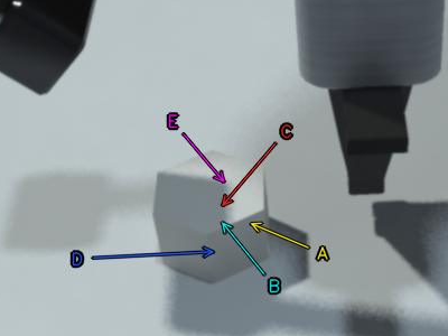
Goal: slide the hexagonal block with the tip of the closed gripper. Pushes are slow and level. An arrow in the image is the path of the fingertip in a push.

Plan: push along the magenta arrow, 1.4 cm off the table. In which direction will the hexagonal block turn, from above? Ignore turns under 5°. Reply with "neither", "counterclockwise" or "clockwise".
clockwise
